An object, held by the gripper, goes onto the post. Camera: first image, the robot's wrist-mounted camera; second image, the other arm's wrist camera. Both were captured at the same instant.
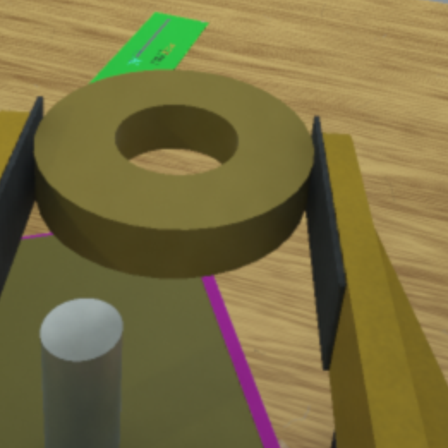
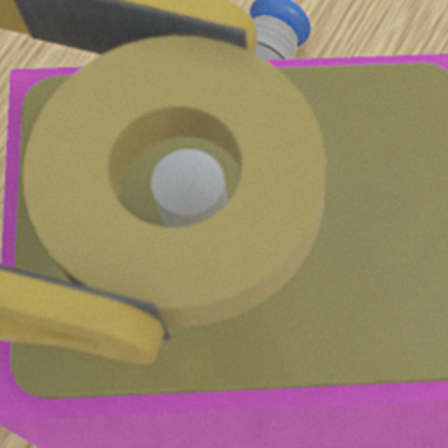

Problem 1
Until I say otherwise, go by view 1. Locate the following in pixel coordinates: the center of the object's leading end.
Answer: (174, 183)

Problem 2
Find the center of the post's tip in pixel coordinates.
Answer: (82, 328)

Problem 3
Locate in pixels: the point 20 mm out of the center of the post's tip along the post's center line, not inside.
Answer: (81, 234)

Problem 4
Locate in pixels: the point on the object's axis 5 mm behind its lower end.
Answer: (176, 157)

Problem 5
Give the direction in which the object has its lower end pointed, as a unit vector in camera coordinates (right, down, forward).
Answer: [-0.10, 0.89, 0.45]

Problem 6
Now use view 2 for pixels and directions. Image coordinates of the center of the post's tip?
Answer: (187, 181)

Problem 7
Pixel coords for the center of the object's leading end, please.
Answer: (183, 193)

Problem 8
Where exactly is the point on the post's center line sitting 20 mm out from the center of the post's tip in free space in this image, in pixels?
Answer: (172, 125)

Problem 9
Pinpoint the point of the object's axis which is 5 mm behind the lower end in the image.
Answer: (178, 178)

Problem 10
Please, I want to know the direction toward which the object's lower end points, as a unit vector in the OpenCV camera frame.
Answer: [-0.01, 0.28, 0.96]

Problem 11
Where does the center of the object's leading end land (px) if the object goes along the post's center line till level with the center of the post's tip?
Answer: (201, 256)

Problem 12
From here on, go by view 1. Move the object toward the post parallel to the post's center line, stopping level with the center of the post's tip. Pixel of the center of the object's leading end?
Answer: (167, 302)

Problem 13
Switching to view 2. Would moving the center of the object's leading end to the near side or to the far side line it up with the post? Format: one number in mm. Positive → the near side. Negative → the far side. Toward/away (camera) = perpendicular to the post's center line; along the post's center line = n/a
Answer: -14.9

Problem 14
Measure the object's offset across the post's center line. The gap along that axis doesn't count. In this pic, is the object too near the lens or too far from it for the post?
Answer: Too near

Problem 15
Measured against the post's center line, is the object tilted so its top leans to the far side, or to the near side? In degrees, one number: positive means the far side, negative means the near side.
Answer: 0

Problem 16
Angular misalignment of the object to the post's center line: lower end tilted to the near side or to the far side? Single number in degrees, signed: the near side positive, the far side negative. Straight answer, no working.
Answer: 0
